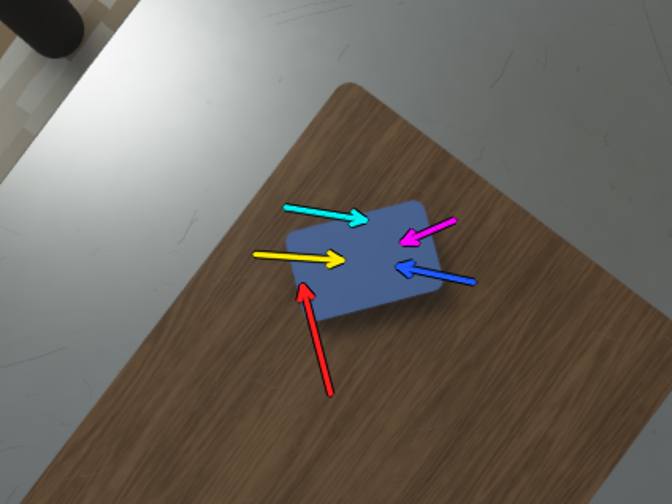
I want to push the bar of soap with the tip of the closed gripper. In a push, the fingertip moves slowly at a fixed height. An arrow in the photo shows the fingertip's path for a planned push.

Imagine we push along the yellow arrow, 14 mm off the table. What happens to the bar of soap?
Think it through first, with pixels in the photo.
The push goes from [255, 254] to [341, 260].
In the photo, it goes mostly right.
The center of mass is at [362, 260].
The push's line passes through the center of mass.
Pushing right, through the center of mass, slides it with almost no turn.
Answer: It slides along with almost no turn.
